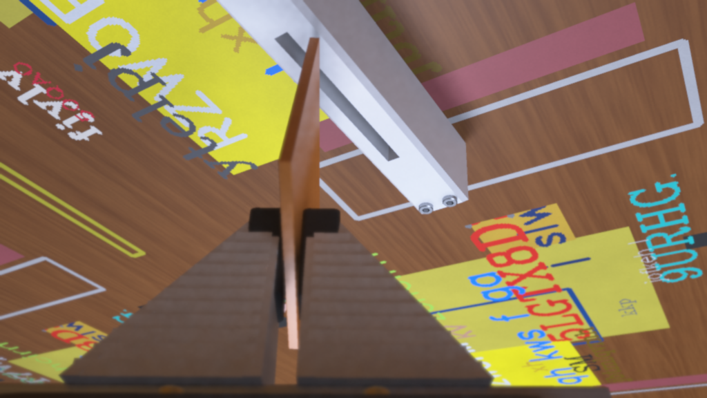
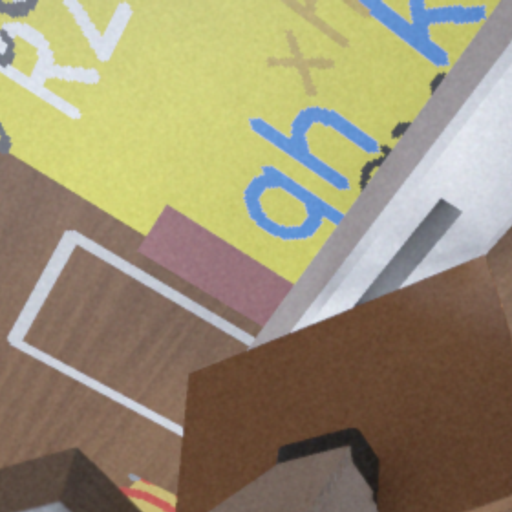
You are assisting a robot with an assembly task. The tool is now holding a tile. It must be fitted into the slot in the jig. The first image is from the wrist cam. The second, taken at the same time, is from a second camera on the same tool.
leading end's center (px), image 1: (315, 130)
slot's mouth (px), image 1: (343, 104)
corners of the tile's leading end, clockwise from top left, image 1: (309, 36), (319, 37), (319, 205), (312, 205)
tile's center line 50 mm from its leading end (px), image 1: (293, 247)
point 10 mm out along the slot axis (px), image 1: (340, 128)
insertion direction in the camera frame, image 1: [0.07, -0.81, 0.58]
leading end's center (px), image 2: (335, 320)
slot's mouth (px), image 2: (364, 311)
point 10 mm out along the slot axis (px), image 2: (355, 344)
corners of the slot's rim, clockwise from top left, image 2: (441, 197), (463, 211), (302, 402), (283, 392)
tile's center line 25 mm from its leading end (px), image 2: (344, 408)
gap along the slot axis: 11.4 mm
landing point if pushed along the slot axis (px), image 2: (347, 281)
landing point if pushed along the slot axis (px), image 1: (319, 103)
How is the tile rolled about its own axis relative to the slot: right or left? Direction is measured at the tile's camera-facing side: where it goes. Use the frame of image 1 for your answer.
right
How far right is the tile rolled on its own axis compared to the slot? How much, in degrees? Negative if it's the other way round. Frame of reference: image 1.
35
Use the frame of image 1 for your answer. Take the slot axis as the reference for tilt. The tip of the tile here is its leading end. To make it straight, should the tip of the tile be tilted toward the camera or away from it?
The tip should be tilted 15° toward the camera.
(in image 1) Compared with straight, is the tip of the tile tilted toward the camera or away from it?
The tip is tilted 15° away from the camera.
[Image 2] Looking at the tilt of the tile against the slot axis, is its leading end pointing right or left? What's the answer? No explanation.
left
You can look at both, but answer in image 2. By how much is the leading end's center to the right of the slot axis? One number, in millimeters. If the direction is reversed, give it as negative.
-4.6
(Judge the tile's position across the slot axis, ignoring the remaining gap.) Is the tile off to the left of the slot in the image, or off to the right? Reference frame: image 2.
It's off to the left.
